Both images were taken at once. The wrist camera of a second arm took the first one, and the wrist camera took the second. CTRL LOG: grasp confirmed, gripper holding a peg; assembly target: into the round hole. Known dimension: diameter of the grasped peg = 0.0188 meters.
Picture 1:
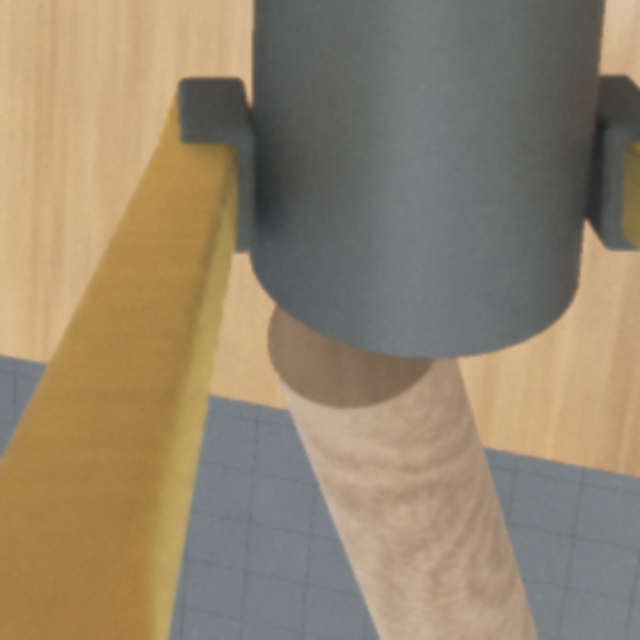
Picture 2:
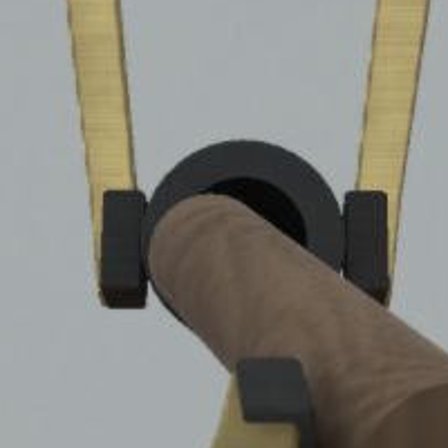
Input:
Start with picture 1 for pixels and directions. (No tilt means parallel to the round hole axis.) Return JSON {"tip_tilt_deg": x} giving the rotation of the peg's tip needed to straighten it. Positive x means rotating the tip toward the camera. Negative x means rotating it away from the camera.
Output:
{"tip_tilt_deg": -19}

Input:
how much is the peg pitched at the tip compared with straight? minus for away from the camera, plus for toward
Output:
+19°

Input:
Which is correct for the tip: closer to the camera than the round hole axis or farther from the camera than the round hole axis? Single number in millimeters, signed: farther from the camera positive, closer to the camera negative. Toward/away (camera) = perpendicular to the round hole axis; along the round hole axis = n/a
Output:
2.4

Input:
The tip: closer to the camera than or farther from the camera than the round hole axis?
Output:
farther

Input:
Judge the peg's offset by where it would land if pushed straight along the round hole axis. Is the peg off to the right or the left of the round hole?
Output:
It's off to the left.
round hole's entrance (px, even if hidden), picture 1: [411, 257]
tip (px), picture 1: [354, 328]
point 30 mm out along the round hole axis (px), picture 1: [398, 495]
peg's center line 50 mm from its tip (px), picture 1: [437, 572]
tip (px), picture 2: [208, 254]
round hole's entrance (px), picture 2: [242, 240]
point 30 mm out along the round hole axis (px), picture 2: [237, 220]
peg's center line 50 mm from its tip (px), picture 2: [296, 335]
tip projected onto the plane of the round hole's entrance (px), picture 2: [211, 260]
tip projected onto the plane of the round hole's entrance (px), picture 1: [358, 238]

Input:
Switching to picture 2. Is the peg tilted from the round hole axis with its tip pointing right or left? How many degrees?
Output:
left, 15 degrees

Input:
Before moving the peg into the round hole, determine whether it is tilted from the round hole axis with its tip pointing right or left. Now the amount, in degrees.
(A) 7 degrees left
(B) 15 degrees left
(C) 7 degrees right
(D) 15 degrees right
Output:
B
